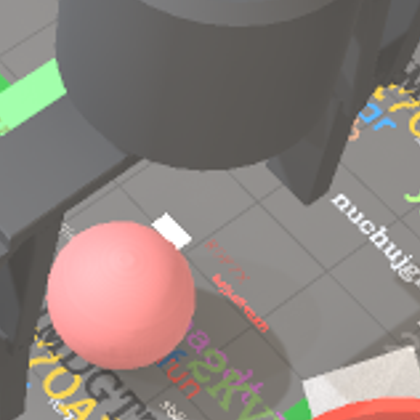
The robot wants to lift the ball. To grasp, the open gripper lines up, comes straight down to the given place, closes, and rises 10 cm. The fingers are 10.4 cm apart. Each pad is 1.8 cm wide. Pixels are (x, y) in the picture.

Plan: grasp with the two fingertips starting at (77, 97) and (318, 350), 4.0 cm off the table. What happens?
The fingers miss it, and close on air.
